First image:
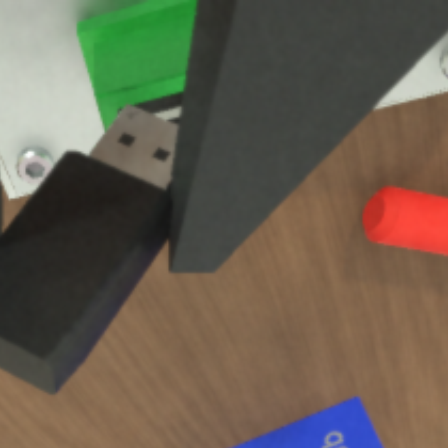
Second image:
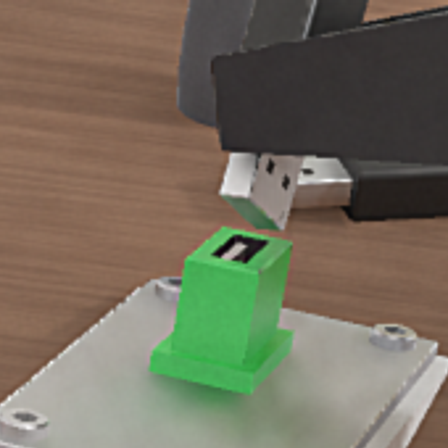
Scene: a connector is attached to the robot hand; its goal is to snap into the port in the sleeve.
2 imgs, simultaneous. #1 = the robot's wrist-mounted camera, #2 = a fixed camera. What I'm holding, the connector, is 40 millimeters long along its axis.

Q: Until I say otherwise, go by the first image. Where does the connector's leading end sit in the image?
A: (164, 131)
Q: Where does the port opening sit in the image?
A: (164, 113)
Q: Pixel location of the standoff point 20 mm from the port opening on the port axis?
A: (171, 209)
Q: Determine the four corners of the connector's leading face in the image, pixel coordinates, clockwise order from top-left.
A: (126, 101), (204, 134), (201, 160), (126, 128)
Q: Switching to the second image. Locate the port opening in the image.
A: (240, 248)
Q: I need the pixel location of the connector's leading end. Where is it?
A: (251, 213)
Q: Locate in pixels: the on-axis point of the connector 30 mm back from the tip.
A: (311, 3)
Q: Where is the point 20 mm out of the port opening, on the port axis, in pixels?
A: (265, 101)
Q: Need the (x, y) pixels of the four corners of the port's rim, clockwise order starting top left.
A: (209, 255), (234, 233), (270, 241), (246, 263)
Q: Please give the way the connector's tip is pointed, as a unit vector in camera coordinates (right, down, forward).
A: [-0.28, 0.95, -0.11]
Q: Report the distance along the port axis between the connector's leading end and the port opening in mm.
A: 4.9 mm
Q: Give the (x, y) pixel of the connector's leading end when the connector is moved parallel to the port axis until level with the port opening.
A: (245, 249)
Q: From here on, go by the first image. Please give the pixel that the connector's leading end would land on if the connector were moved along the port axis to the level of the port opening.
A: (162, 109)
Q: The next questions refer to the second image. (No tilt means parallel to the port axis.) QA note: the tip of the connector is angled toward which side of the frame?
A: Left
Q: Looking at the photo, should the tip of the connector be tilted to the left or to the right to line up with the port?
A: To the right.
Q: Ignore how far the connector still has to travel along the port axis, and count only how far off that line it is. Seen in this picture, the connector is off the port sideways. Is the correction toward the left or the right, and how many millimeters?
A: Toward the left, 0.7 mm
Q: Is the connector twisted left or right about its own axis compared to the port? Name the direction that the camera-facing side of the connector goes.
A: Left
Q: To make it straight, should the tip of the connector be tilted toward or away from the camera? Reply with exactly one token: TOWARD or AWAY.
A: AWAY
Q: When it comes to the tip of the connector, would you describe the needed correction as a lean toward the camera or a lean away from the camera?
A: Away
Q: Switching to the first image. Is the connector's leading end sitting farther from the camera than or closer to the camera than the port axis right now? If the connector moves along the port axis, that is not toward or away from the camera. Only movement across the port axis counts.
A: Closer
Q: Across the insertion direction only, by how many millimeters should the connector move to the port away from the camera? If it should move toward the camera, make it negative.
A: +0.7 mm
